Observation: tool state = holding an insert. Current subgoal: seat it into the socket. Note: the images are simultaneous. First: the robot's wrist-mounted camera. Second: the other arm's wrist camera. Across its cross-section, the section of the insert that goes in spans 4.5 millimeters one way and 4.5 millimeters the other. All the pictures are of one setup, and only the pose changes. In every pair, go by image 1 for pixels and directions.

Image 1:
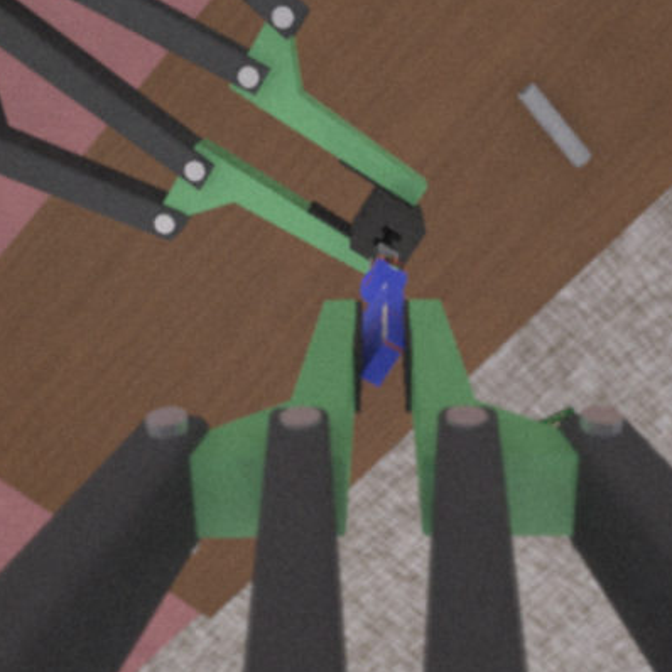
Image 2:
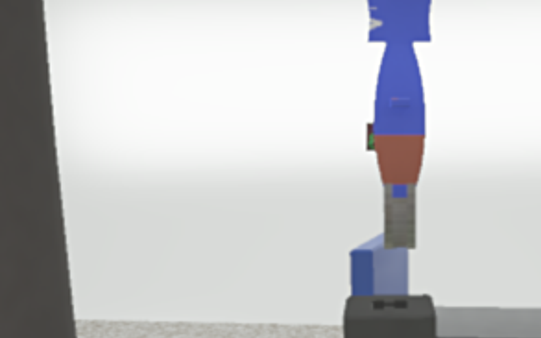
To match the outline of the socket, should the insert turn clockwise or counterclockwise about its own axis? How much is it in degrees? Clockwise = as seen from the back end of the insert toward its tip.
clockwise, 2°
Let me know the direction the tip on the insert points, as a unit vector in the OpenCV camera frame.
[0.02, -0.35, 0.94]

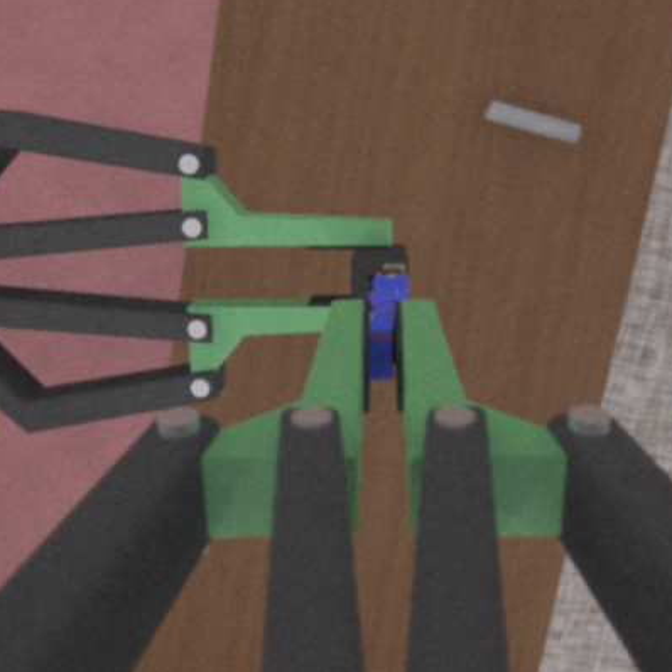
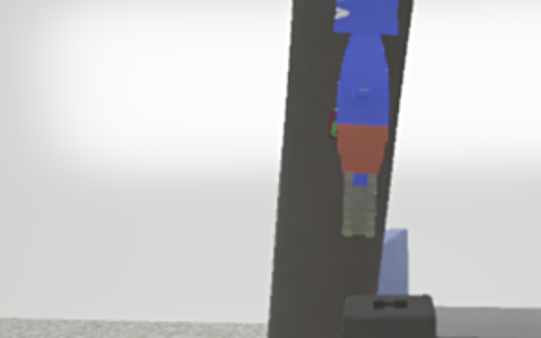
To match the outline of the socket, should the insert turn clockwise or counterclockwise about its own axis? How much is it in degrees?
0°
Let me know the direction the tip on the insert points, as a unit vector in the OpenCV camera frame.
[0.07, -0.26, 0.96]

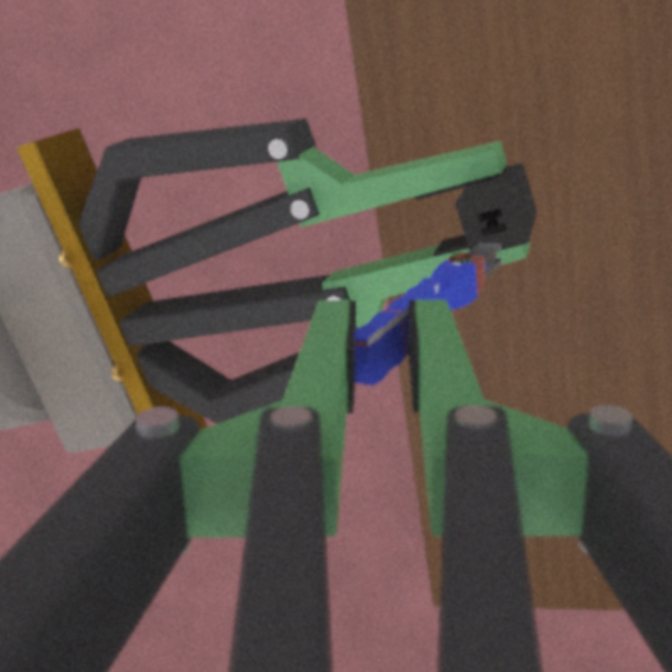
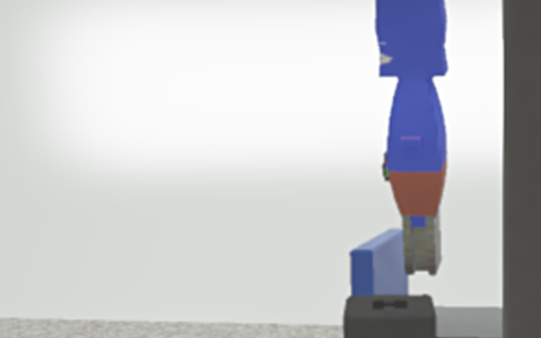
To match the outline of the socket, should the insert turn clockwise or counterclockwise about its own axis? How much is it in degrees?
counterclockwise, 13°
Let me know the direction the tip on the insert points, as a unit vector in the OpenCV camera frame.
[0.49, -0.35, 0.80]

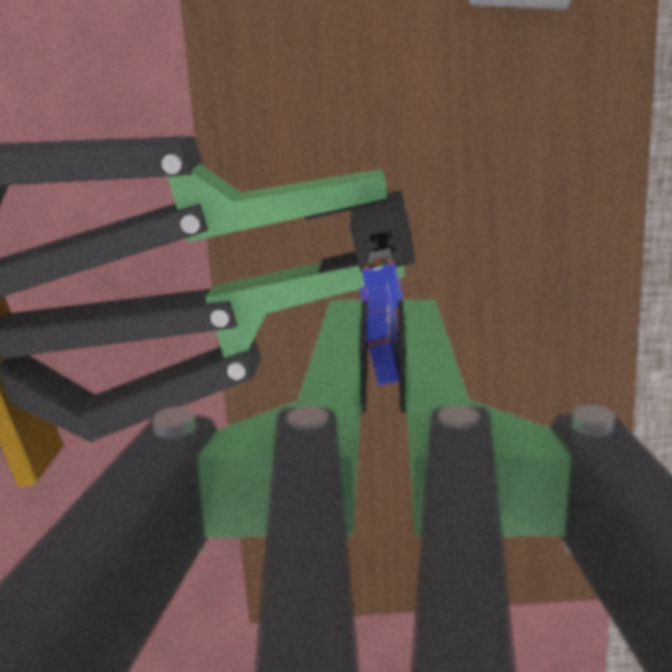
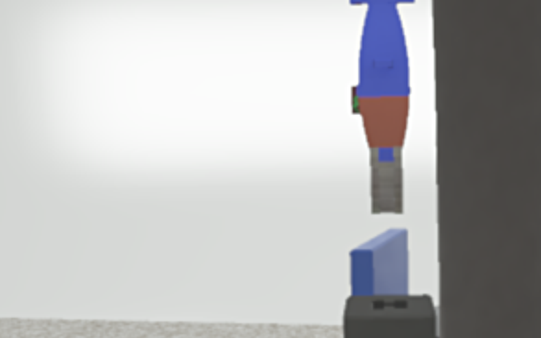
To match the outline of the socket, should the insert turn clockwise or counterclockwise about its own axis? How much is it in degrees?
0°
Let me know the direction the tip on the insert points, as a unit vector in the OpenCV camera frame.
[0.01, -0.32, 0.95]

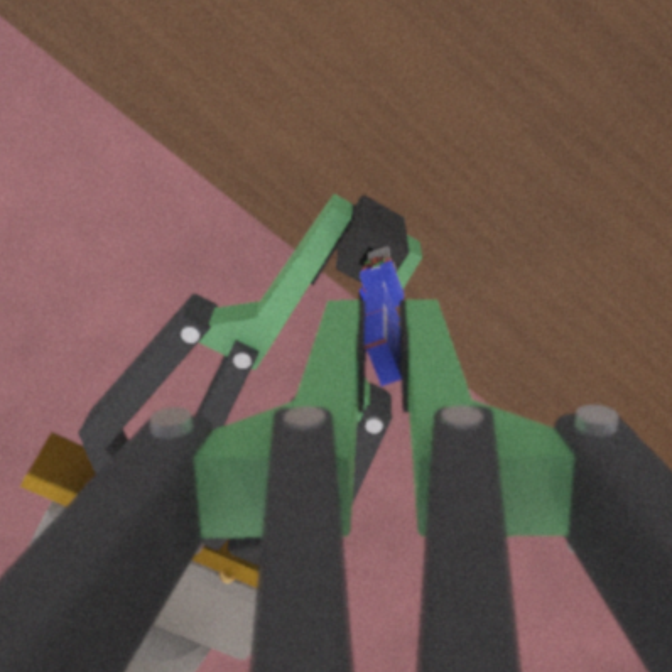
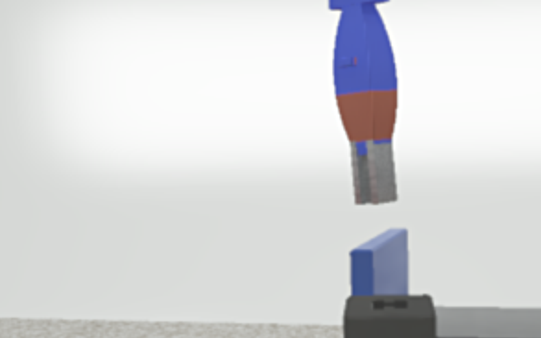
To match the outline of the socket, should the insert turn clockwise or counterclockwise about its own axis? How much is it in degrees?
counterclockwise, 39°
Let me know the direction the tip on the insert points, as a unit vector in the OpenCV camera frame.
[0.01, -0.33, 0.94]

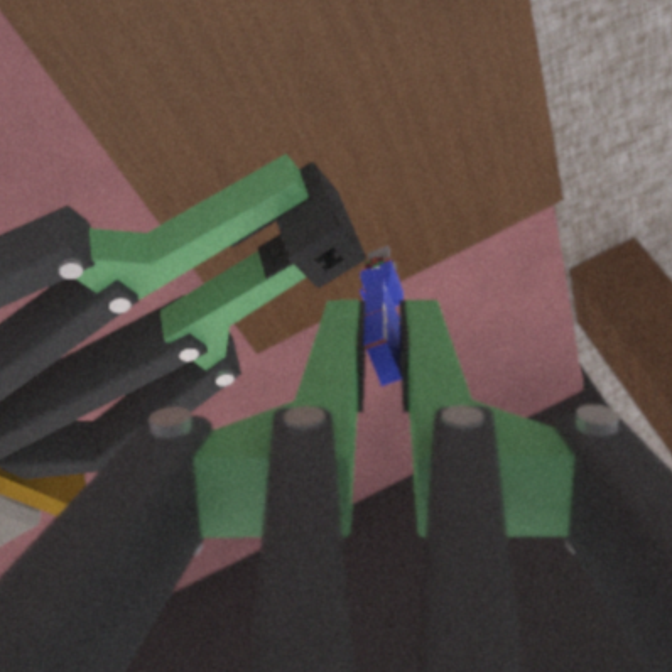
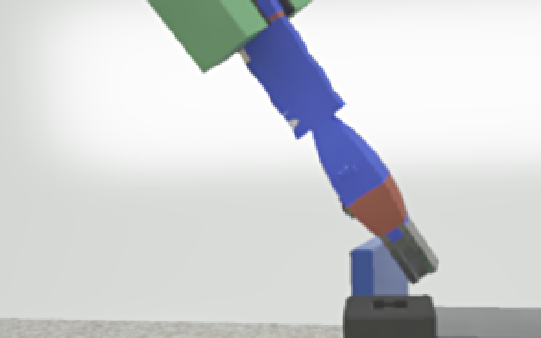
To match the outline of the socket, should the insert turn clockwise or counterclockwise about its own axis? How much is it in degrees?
counterclockwise, 11°
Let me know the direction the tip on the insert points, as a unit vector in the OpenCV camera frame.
[0.01, -0.33, 0.94]
